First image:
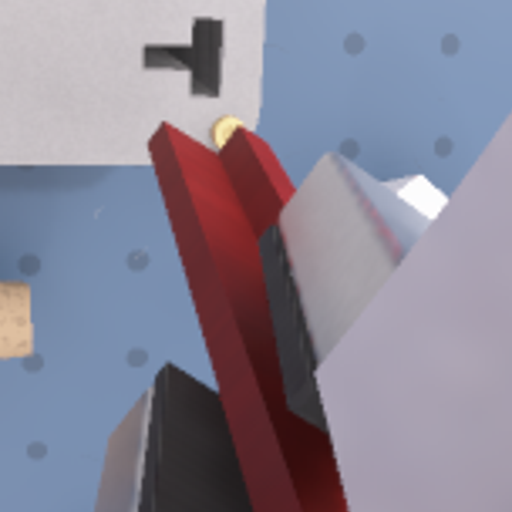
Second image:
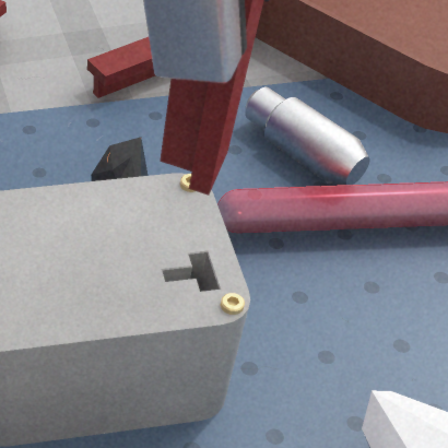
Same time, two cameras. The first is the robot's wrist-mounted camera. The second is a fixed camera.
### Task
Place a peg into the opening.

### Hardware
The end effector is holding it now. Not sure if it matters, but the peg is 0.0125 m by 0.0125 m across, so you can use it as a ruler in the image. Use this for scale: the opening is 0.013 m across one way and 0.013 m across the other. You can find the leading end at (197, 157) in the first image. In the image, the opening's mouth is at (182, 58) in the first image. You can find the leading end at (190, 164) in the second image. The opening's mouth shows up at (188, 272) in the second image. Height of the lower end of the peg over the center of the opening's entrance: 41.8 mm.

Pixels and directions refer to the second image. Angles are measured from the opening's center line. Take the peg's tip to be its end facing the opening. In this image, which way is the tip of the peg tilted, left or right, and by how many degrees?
Left, 2 degrees
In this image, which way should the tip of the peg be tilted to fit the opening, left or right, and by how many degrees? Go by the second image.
Right, 2 degrees
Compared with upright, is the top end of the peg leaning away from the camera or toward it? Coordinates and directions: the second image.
toward
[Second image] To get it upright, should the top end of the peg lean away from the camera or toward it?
away
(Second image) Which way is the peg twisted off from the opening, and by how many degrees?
Clockwise, 32°
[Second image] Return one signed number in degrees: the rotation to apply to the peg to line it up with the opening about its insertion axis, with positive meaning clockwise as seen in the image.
-32
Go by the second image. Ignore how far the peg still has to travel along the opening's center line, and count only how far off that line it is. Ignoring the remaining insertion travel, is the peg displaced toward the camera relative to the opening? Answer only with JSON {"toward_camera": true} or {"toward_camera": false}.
{"toward_camera": true}
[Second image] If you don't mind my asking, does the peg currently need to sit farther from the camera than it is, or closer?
farther
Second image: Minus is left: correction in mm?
3.3 mm
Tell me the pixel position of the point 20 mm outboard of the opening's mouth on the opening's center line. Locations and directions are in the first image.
(208, 76)
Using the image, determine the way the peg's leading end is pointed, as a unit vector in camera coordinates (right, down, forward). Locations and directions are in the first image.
[-0.10, -0.38, 0.92]
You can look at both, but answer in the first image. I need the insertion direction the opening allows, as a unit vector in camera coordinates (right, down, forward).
[-0.13, -0.22, 0.97]
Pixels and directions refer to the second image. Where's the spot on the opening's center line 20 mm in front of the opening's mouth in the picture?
(197, 215)
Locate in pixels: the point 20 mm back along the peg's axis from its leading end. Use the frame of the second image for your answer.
(203, 95)
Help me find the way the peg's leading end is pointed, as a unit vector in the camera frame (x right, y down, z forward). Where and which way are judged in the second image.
[-0.01, 0.44, 0.90]
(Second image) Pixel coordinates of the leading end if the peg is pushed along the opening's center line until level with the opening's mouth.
(172, 294)
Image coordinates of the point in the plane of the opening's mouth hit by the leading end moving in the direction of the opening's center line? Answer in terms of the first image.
(146, 97)
